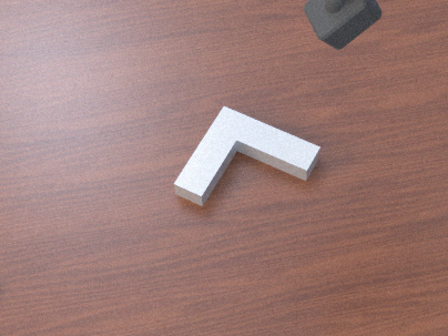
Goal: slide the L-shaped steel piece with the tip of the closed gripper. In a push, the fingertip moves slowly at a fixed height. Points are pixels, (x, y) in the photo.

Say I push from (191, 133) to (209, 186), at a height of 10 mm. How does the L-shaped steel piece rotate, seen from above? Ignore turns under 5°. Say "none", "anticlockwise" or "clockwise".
anticlockwise
